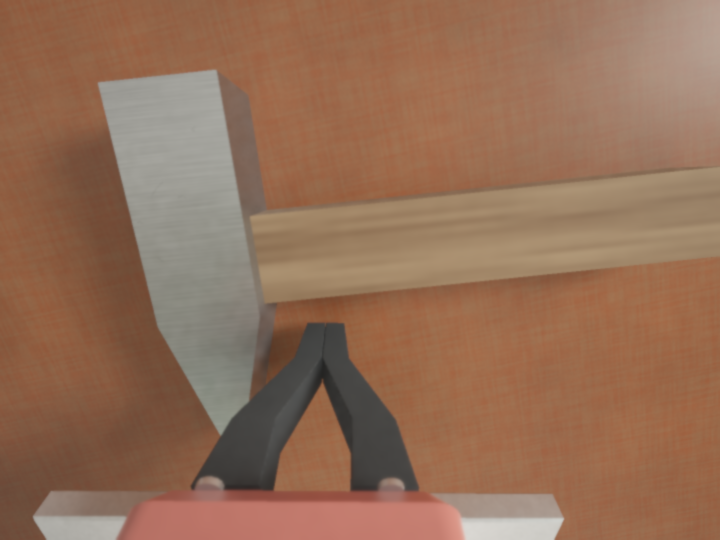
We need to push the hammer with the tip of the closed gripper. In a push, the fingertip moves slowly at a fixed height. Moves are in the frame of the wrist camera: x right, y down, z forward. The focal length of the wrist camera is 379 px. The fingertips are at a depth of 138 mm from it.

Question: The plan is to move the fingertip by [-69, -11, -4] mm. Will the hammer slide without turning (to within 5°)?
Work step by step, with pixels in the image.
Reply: The push goes from [326, 335] to [131, 306].
In the image, it goes mostly left.
The center of mass is at [236, 247]. Projected to the push's height, it's at [242, 243].
The push's line passes below the center of mass.
Pushing left, below the center of mass, turns it clockwise.
Answer: No

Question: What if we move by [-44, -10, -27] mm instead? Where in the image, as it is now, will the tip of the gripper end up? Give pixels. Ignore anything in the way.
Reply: [167, 317]
